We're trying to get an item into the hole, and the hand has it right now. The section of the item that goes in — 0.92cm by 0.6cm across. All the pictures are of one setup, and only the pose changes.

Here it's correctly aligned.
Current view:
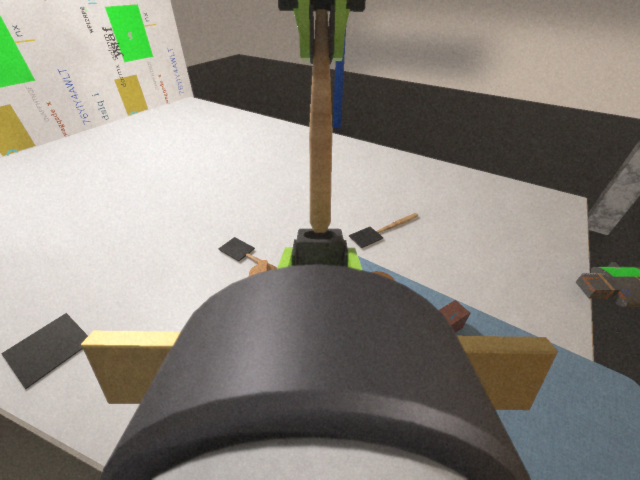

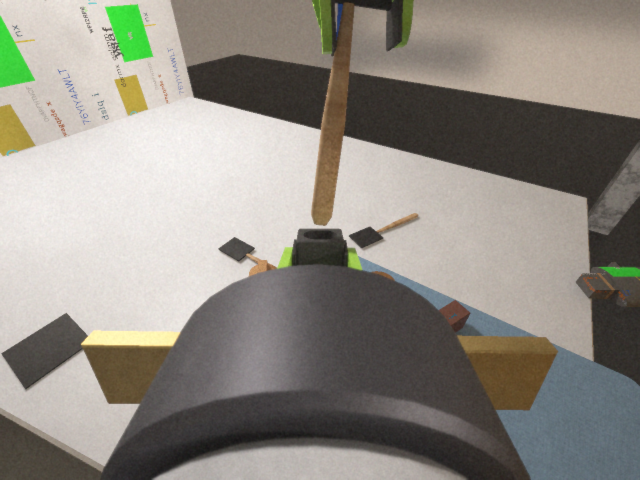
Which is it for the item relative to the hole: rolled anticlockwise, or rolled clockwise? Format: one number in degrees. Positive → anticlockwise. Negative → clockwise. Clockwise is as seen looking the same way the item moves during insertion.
-1
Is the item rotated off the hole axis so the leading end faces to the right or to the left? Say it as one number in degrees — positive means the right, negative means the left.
-7
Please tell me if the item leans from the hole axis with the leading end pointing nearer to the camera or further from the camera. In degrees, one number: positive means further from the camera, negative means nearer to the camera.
-4
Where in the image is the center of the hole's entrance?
(320, 234)

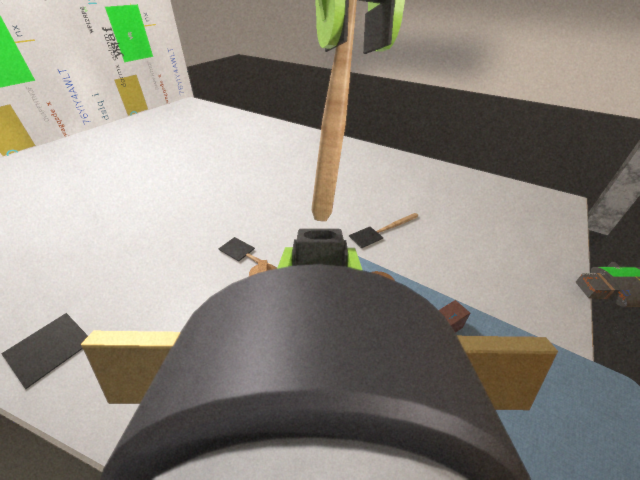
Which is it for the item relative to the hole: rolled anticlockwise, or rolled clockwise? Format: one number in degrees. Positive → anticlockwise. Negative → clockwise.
-3
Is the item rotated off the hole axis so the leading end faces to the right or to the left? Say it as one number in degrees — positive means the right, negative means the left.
-7
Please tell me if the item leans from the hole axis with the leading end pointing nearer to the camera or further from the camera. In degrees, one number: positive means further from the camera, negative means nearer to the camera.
0
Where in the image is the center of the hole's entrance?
(320, 234)

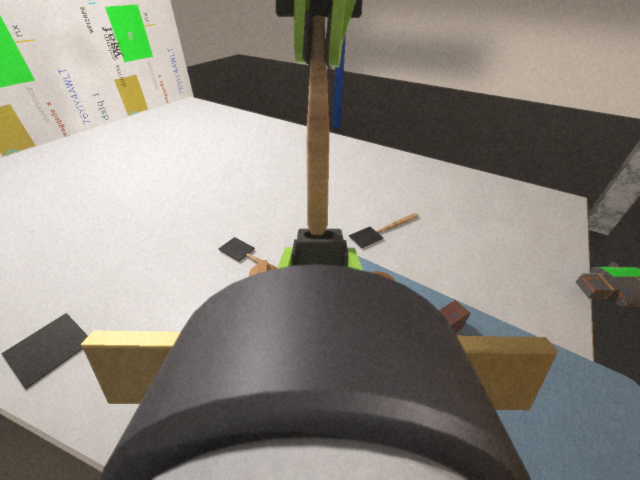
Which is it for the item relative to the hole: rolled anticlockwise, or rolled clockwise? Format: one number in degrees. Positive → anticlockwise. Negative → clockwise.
0
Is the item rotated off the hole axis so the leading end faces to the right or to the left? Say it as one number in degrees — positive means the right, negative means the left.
0
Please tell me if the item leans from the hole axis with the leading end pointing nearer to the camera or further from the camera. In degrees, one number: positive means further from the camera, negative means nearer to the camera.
0
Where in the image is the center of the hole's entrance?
(320, 234)

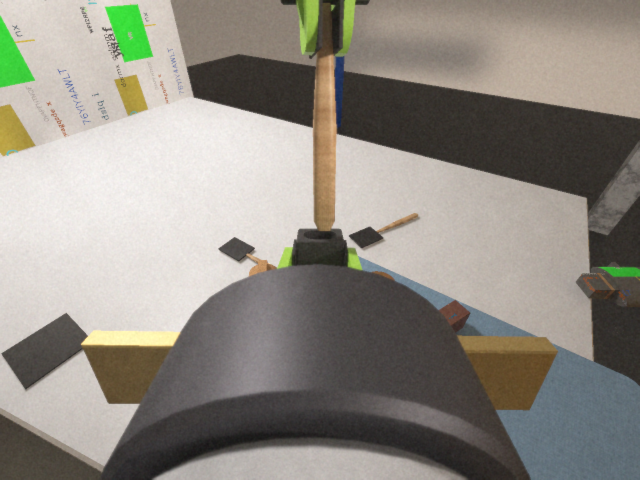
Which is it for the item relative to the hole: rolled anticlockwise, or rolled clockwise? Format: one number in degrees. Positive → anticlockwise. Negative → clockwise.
0
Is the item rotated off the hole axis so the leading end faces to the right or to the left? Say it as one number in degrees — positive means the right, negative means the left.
0
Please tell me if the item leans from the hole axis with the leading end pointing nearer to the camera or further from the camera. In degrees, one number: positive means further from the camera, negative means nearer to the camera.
0
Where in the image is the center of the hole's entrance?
(320, 234)

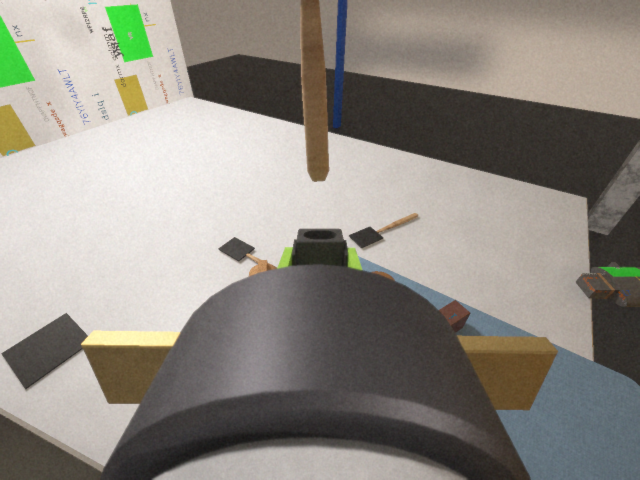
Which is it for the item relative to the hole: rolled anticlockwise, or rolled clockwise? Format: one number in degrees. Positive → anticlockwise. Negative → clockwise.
3
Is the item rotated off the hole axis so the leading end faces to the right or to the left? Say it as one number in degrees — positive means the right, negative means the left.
3
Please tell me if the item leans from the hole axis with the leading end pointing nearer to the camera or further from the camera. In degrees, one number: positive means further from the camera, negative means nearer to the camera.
1
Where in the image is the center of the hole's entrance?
(320, 234)

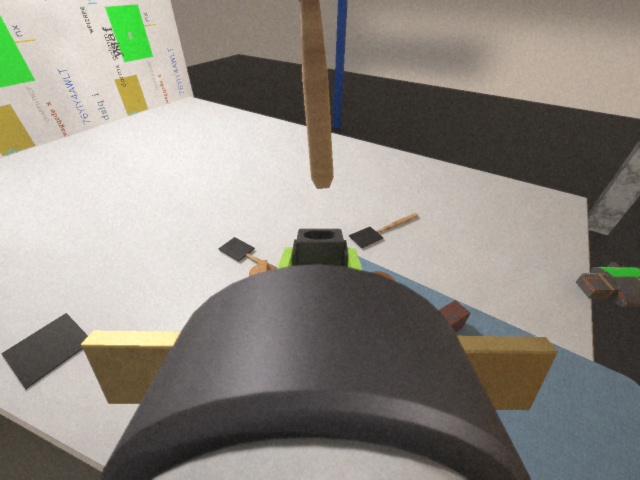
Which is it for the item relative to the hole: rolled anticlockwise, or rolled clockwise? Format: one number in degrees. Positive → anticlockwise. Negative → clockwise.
-1
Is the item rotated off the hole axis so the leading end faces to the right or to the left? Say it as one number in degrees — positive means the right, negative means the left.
5
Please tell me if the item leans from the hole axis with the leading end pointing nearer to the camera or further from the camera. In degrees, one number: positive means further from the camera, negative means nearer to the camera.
0
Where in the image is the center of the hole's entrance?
(320, 234)

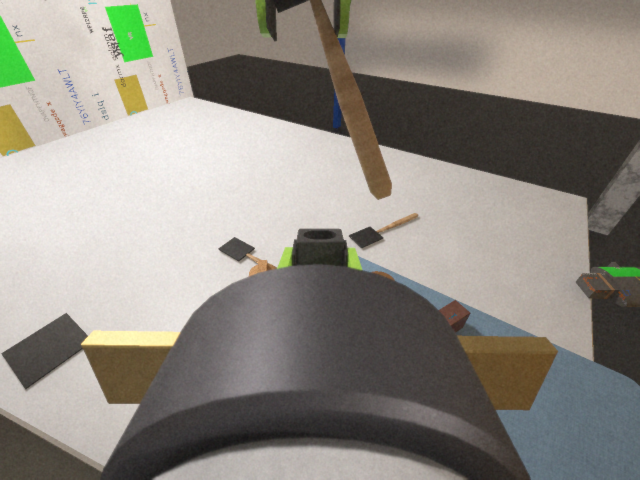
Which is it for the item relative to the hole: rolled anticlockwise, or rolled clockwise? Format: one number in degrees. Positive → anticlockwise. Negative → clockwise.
0
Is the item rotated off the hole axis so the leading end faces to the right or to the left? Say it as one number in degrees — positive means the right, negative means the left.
22
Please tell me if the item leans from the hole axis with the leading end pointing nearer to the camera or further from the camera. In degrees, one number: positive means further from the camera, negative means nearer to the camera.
-15
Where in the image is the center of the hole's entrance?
(320, 234)
